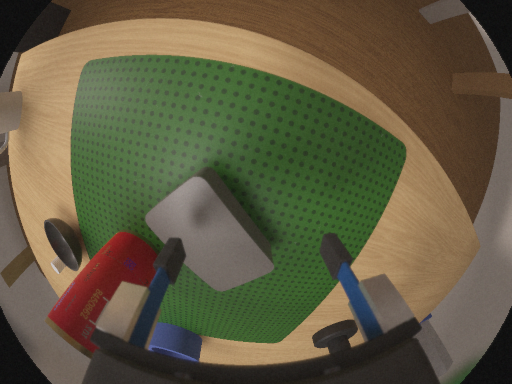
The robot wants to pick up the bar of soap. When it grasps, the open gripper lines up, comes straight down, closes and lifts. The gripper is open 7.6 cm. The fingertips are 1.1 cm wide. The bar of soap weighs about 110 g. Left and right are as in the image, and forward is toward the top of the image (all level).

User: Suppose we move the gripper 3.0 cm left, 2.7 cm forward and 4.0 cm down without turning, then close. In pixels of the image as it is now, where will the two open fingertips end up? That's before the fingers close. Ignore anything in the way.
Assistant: [159, 180] and [263, 176]

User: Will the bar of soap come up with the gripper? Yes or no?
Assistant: No

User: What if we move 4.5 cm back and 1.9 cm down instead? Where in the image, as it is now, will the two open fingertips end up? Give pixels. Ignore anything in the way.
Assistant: [204, 276] and [301, 273]

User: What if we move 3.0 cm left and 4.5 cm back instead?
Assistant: [162, 290] and [265, 295]

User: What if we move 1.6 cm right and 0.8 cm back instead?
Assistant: [214, 260] and [341, 251]

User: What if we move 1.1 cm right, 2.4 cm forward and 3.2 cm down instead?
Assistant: [209, 186] and [323, 184]
